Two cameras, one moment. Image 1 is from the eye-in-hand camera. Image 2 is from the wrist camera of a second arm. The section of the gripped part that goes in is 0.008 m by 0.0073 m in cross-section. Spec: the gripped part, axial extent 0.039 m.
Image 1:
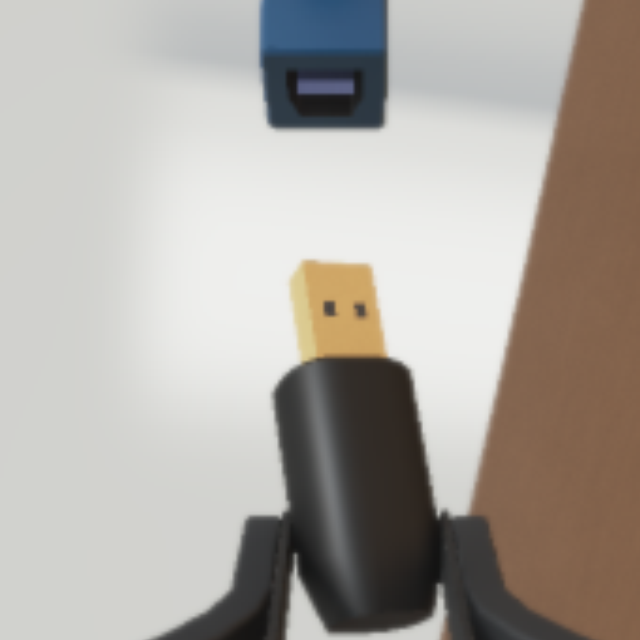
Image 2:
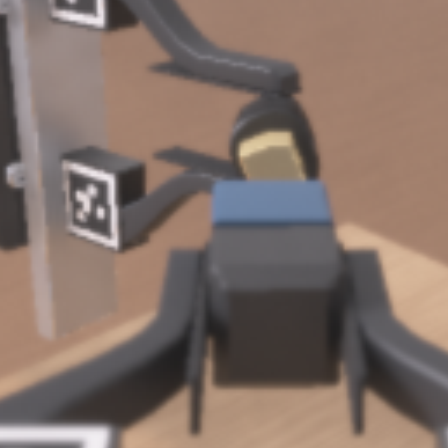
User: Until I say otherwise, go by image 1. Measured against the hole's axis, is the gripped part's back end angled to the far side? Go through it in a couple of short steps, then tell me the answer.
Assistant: If it were straight, the gripped part would be seen about 59° from end-on
It's seen about 62° from end-on
Its back end leans 62 - 59 = 3° to the far side, so its leading end points to the near side
Final answer: Yes
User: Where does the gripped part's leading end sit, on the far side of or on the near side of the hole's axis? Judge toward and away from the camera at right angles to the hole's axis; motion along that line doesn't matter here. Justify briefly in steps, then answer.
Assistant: Image 1: leading end at [324, 278], hole at [325, 93]
Image 2: leading end at [273, 173], hole at [269, 234]
Let g be the gap along the axis, d the offset away from image 1's camera, and s the offset to the right in image 1
s ≈ 0.1 mm
In image 1 it looks 18.5 mm out along the axis: 0.78 g + 0.63 d = 18.5
In image 2 it looks 1.3 mm across the axis (right is positive): 1.0 d - 0.05 s = 1.3
Solving: g = 22.7 mm, d = 1.3 mm
Final answer: Far side
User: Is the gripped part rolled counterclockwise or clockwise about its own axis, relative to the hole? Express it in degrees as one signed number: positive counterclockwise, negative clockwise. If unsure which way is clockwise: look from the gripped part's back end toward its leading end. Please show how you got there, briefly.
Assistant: Across its leading end, its midline runs from [290, 275] to [358, 280]
Matched to the hole, that would run from [288, 282] to [361, 273]
So it's rolled about 22° clockwise
Final answer: -22
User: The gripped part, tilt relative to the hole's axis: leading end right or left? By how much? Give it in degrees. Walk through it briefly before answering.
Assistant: Leading end at [324, 278]
30 mm back along its center line: [367, 542]
If it were straight, that would be at [323, 541]
The difference has a component of 43.9 px right
At about 9.86 px/mm, that's 43.9 / 9.86 = 4.5 mm
Its back end leans asin(4.5 / 30) = 9° that way, so its leading end points left
Final answer: Left, 9°
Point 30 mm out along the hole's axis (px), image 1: [324, 332]
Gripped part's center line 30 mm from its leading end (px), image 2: [275, 140]
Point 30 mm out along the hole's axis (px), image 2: [263, 156]
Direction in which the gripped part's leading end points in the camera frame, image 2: [-0.02, 0.29, -0.96]
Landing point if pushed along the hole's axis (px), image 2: [280, 235]
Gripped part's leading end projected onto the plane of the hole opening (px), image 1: [325, 100]
